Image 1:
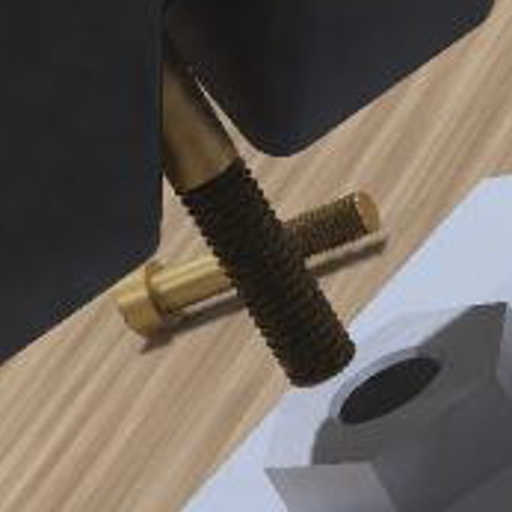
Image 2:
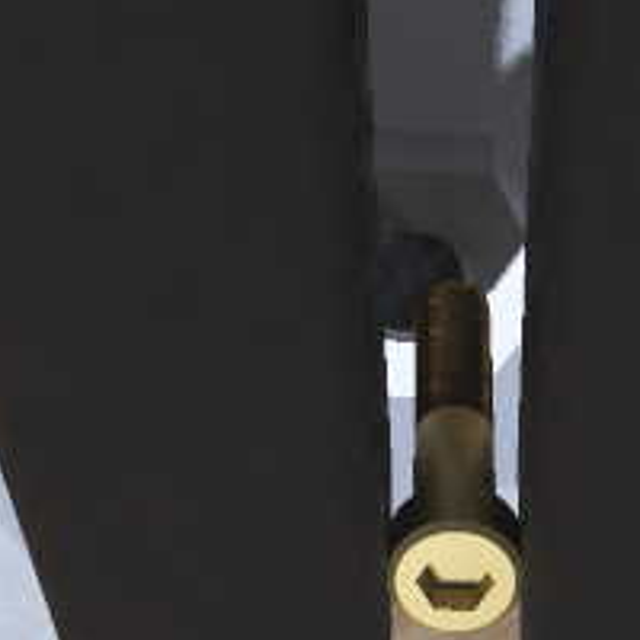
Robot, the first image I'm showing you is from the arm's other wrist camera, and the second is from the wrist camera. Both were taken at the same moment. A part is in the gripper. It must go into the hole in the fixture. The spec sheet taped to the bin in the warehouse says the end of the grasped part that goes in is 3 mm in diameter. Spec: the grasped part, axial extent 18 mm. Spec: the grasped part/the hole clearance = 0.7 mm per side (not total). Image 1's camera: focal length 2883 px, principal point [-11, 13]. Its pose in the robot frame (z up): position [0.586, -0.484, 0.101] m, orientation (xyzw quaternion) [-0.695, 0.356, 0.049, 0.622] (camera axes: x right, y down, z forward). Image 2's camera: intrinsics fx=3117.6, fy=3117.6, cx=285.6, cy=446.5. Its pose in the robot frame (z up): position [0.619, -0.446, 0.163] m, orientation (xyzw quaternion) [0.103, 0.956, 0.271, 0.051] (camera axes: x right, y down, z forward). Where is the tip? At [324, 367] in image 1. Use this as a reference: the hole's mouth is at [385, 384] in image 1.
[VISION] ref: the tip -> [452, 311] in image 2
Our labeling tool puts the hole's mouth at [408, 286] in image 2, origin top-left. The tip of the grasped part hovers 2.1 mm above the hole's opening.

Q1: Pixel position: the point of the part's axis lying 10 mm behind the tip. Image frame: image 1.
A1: [197, 156]
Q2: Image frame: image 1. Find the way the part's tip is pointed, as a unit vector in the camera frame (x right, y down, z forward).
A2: [0.51, 0.83, 0.22]
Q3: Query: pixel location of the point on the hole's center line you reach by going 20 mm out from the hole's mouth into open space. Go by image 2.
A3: [404, 572]
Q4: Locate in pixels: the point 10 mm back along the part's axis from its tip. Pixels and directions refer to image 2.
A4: [454, 448]
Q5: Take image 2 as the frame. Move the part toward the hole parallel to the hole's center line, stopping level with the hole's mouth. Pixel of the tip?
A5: [452, 285]
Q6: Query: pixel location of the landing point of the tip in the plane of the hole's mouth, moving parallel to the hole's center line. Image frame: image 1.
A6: [350, 410]
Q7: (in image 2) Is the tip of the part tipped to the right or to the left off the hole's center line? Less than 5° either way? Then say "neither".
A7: neither
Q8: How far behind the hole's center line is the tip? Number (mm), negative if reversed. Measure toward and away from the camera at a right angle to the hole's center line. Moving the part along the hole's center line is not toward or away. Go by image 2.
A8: 0.0
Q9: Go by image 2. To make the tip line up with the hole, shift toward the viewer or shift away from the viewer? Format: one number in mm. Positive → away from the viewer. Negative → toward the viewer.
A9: 0.0
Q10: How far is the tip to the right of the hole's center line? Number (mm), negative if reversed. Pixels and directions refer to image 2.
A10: 1.7
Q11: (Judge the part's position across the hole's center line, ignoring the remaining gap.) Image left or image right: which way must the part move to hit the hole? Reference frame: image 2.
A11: Image left
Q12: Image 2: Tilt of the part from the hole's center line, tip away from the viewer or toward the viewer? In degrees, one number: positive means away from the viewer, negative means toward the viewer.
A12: 0
